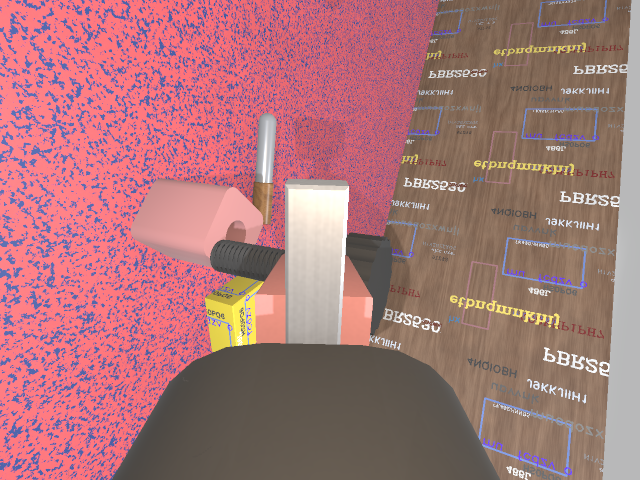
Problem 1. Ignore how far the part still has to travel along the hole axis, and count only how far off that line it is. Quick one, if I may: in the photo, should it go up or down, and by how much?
Up, 11.0 mm
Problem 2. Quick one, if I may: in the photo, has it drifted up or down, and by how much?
Down, 11.0 mm
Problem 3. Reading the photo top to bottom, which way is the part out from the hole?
Toward the bottom
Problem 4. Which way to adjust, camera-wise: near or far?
Far.
